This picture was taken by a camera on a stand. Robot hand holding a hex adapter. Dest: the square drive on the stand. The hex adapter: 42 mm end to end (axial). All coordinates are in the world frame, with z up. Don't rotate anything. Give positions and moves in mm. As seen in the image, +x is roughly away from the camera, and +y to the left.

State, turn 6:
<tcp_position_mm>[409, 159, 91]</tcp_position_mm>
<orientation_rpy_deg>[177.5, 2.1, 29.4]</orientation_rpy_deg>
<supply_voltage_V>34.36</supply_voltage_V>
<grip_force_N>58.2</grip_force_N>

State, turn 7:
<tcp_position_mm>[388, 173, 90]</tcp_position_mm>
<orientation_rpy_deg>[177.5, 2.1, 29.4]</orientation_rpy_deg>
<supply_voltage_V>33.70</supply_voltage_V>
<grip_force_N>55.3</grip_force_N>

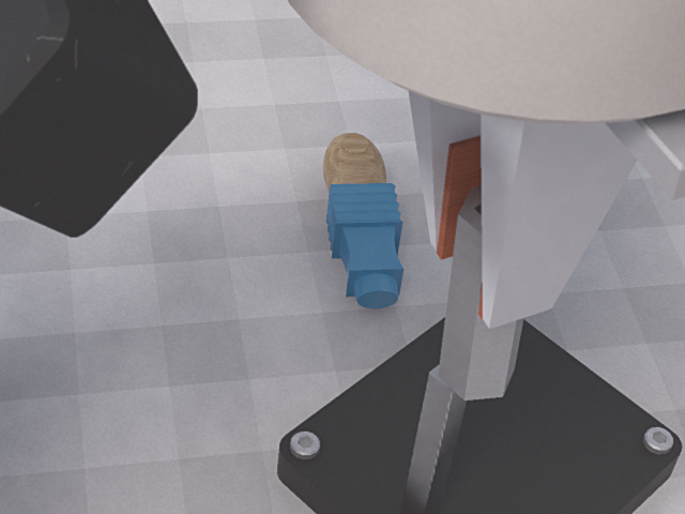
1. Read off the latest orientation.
[177.5, 2.1, 29.4]

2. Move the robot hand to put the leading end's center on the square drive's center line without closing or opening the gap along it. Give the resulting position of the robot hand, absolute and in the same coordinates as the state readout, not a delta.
[392, 177, 90]

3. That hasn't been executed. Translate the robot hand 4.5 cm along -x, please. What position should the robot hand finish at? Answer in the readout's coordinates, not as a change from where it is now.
[343, 173, 90]

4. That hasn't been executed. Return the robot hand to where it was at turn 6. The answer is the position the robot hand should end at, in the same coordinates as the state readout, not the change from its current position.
[409, 159, 91]
